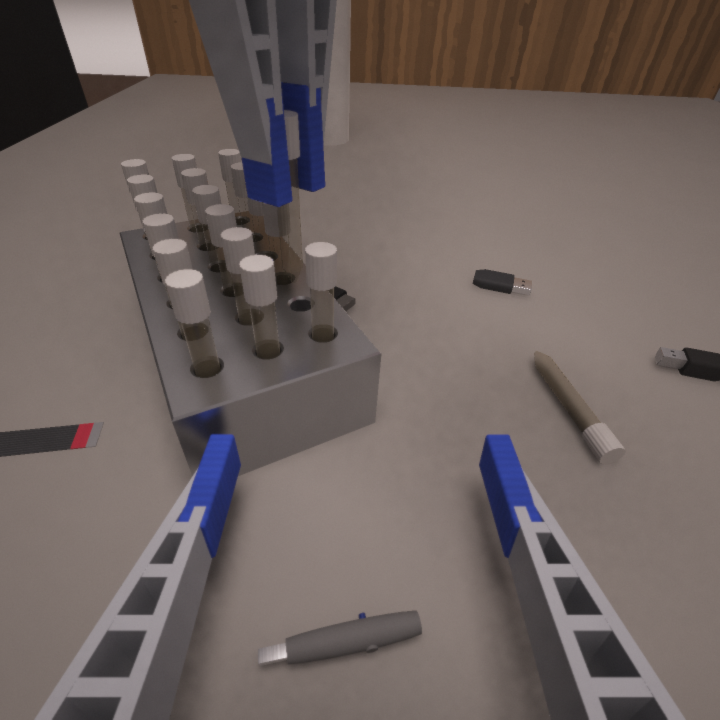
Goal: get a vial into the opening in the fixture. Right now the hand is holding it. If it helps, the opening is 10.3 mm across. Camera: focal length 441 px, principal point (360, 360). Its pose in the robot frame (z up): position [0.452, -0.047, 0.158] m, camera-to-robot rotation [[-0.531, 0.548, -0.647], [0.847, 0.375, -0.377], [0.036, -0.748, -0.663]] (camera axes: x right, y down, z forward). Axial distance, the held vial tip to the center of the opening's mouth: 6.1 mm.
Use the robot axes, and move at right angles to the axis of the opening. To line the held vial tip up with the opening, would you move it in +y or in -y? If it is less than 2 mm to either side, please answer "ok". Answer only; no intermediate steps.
+y
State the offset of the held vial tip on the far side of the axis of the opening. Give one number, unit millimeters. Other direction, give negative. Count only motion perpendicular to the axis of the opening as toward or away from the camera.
8.9
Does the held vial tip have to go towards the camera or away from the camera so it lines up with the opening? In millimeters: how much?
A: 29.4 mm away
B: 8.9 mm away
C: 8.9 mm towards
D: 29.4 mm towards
C
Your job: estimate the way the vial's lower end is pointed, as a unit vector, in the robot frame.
[0.00, 0.00, -1.00]
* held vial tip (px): (293, 281)
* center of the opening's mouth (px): (301, 303)
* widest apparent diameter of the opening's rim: 23 px
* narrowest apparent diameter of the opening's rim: 13 px
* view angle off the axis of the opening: 56 deg
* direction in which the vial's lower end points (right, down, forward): [-0.04, 0.75, 0.66]
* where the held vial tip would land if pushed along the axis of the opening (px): (294, 293)
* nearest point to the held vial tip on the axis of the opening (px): (300, 292)
